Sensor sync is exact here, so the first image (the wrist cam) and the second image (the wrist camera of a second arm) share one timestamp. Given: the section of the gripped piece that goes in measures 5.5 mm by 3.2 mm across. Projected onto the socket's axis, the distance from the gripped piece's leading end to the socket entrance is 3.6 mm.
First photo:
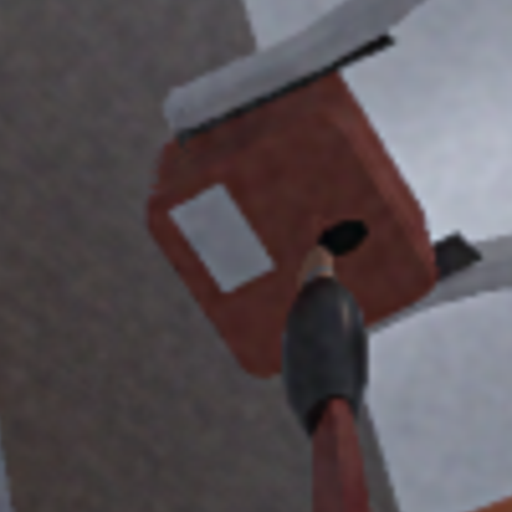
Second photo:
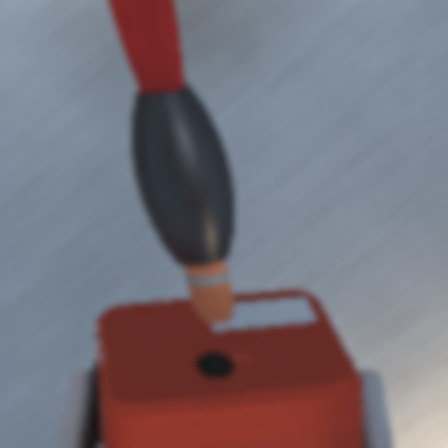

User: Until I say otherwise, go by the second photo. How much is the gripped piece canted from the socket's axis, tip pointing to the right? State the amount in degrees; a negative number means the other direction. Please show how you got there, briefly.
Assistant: Tip at (217, 319)
30 mm back along its center line: (150, 42)
If it were straight, that would be at (207, 37)
The difference has a component of 56.9 px to the left
At about 9.92 px/mm, that's 56.9 / 9.92 = 5.7 mm
Its rear end leans asin(5.7 / 30) = 11° that way, so its tip points to the right
=> 11

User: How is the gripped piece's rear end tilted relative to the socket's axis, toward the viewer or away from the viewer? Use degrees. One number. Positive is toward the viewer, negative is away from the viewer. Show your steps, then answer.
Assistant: If it were straight, the gripped piece would be seen about 66° from end-on
It's seen about 69° from end-on
Its rear end leans 69 - 66 = 3° away from the viewer, so its tip points toward the viewer
=> -3

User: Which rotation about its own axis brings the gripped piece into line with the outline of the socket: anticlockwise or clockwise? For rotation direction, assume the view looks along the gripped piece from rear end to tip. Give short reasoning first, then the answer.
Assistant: Across its tip, its midline runs from (210, 323) to (224, 314)
Matched to the socket, that would run from (207, 321) to (227, 316)
So it's rolled about 40° anticlockwise
=> clockwise

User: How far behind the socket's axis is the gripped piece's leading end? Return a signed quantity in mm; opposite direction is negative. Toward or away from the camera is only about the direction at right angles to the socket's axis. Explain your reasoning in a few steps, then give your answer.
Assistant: The second photo: tip at (217, 319), socket at (215, 365)
The first photo: tip at (315, 260), socket at (342, 238)
Let g be the gap along the axis, d the offset away from the second photo's camera, and s the offset to the right in the second photo
s ≈ 0.4 mm
In the second photo it looks 4.6 mm out along the axis: 0.9 g + 0.44 d = 4.6
In the first photo it looks -3.1 mm across the axis (right is positive): -0.95 d - 0.3 s = -3.1
Solving: g = 3.6 mm, d = 3.1 mm
=> 3.1

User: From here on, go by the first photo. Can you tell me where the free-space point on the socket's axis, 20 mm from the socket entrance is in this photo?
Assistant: (350, 325)

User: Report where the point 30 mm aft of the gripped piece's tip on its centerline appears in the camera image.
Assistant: (334, 455)

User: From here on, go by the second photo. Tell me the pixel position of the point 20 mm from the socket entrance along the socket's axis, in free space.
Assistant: (208, 177)

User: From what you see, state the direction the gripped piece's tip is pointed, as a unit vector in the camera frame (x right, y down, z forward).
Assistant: [0.22, 0.97, 0.12]

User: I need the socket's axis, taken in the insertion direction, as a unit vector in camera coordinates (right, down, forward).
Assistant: [0.03, 0.99, 0.17]

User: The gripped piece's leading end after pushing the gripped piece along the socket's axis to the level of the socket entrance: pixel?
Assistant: (218, 351)

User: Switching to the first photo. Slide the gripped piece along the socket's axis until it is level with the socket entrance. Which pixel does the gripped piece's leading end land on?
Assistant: (314, 246)
